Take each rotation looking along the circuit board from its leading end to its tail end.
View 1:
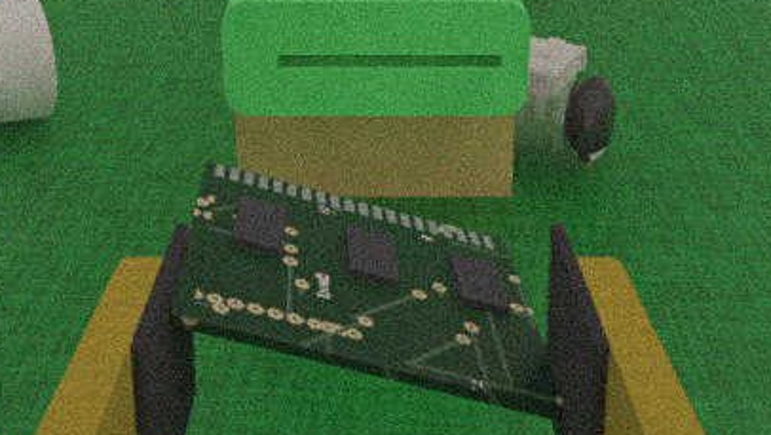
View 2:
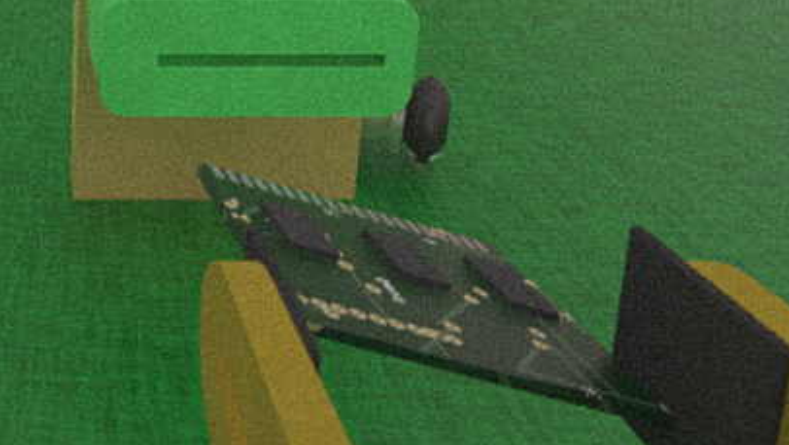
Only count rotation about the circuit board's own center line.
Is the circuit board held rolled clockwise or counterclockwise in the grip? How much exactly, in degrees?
counterclockwise, 18 degrees
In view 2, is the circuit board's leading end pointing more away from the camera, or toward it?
away
